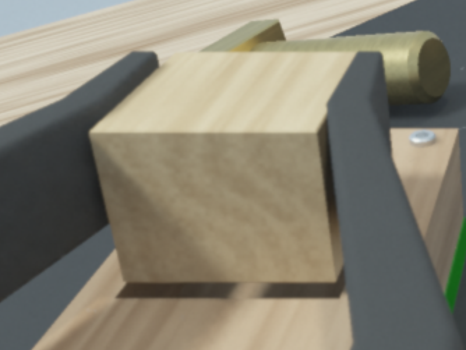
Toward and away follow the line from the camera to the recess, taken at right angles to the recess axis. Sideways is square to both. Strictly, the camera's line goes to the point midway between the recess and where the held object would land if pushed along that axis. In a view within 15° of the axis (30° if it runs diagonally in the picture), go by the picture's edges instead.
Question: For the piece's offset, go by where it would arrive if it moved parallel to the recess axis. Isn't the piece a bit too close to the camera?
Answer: Yes

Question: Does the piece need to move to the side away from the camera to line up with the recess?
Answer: Yes
